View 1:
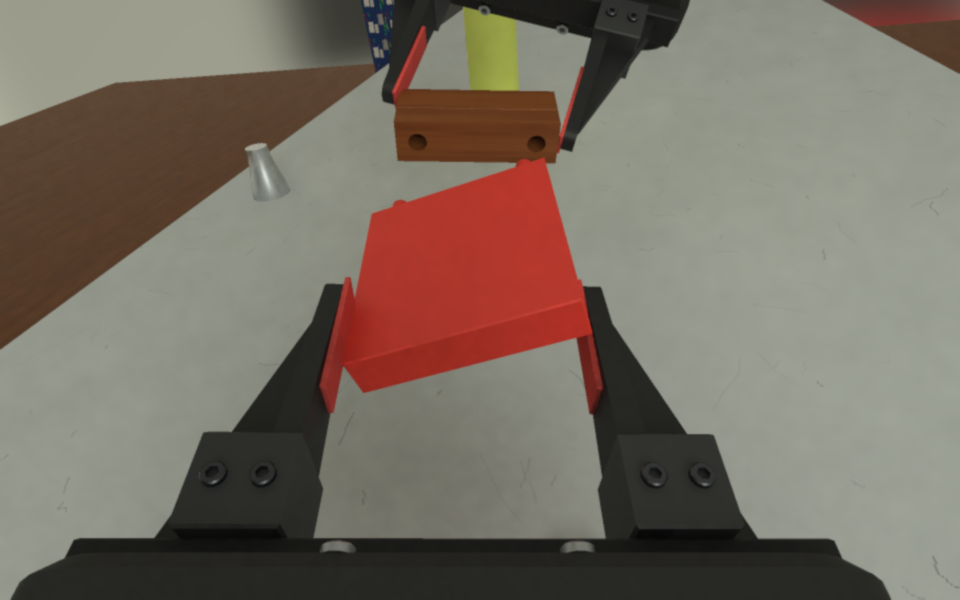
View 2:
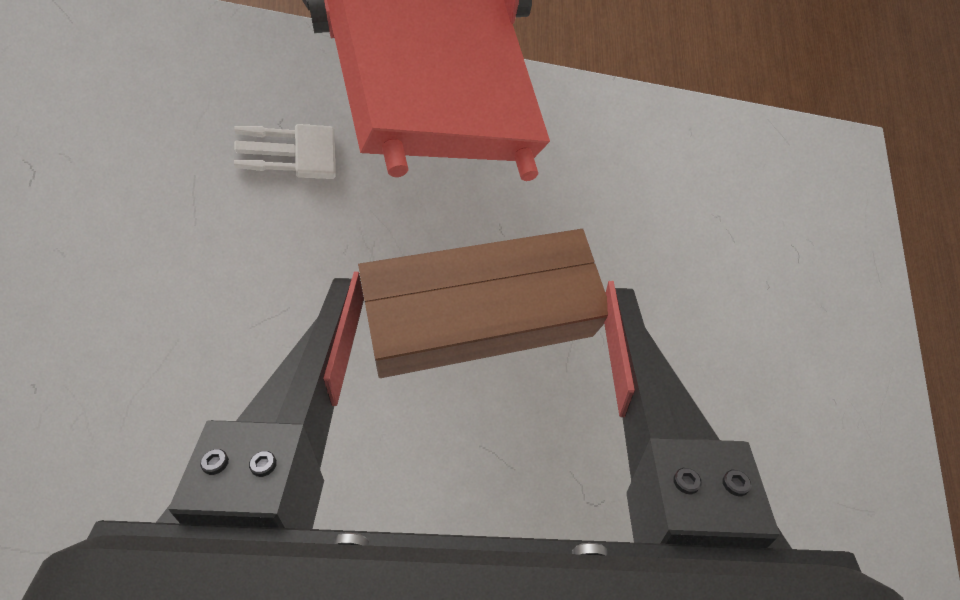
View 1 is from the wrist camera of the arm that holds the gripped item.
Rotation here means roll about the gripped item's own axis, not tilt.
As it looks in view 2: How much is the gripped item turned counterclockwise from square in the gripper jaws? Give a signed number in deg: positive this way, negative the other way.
-20

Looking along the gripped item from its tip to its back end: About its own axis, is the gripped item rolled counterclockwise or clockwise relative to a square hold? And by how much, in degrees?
20° clockwise

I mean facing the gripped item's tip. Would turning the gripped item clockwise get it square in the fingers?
no

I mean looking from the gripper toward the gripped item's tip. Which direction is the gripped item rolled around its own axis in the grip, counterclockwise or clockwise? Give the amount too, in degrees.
20° counterclockwise
